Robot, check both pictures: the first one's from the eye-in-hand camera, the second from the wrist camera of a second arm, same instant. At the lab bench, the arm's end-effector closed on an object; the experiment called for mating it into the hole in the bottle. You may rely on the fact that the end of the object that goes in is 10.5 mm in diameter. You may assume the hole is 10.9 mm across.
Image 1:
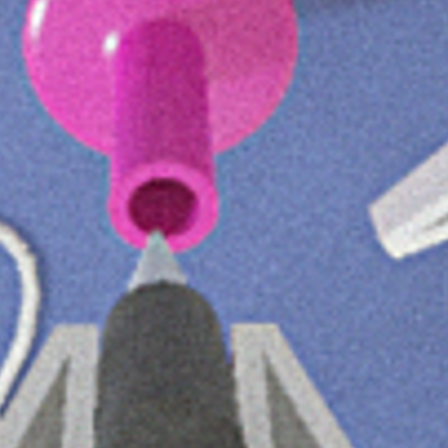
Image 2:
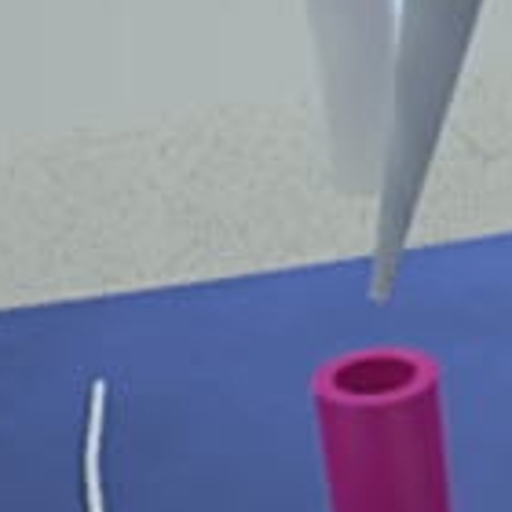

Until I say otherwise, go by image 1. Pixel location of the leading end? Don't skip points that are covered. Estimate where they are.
(156, 240)
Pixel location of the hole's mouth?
(163, 208)
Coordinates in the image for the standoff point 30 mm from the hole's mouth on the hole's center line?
(165, 324)
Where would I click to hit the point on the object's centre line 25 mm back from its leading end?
(158, 280)
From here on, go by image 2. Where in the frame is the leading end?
(378, 296)
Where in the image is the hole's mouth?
(374, 375)
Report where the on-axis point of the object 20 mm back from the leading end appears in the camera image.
(408, 156)
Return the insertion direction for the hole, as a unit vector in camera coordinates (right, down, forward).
[0.11, 0.97, 0.21]
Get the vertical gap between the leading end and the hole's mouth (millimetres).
10.7
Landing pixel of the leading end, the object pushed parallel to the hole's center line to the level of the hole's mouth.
(387, 373)
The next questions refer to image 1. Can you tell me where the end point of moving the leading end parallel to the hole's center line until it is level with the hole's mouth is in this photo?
(155, 201)
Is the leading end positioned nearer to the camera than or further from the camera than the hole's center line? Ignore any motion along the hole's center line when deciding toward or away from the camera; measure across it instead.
Nearer
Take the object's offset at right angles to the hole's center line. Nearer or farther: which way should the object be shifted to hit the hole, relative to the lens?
Farther
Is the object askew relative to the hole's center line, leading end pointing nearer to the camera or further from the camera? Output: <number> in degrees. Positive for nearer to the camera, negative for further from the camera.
-21
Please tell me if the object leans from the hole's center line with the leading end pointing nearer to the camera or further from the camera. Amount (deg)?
21° further
